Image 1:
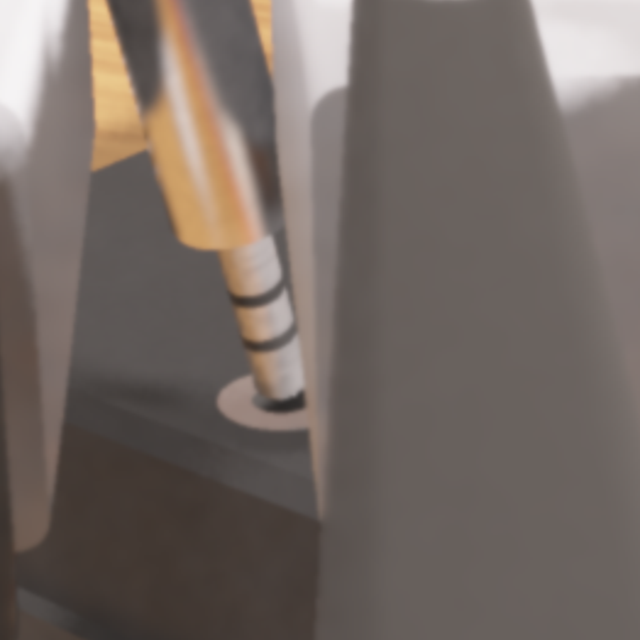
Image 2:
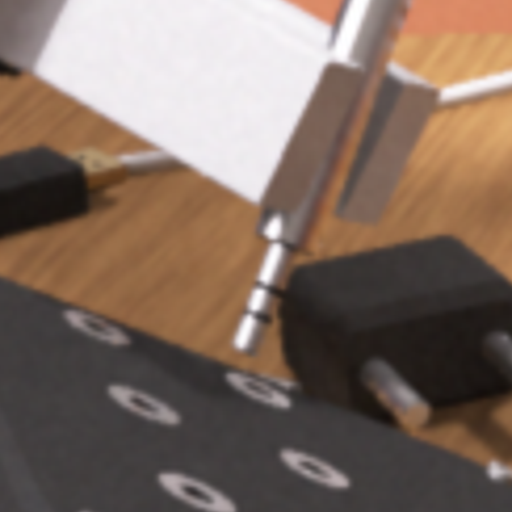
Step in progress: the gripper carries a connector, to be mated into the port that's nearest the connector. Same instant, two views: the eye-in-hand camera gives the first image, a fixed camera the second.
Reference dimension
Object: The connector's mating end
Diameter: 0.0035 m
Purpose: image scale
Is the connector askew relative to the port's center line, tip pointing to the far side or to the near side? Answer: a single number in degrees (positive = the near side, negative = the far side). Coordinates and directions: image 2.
15.4

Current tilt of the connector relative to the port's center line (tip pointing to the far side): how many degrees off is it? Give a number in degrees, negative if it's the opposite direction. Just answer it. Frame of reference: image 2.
-15.4

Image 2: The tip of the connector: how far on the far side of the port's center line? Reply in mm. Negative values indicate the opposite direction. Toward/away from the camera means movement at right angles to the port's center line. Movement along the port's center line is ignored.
2

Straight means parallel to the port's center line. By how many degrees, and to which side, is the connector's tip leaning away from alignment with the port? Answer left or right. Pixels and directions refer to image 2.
5.5 degrees, right

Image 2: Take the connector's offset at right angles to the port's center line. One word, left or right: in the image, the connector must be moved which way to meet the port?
right
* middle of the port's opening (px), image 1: (281, 400)
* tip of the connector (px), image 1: (282, 386)
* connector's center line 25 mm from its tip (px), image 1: (193, 56)
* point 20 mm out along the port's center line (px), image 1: (273, 113)
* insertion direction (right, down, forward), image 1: [0.04, 0.95, 0.32]
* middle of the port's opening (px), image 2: (258, 390)
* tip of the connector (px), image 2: (244, 353)
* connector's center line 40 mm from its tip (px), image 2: (360, 46)
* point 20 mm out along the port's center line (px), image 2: (330, 242)
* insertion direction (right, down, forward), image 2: [-0.44, 0.89, 0.13]
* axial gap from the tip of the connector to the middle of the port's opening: 3 mm
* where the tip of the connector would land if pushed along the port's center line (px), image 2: (233, 374)
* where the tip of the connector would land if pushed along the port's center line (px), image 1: (283, 427)
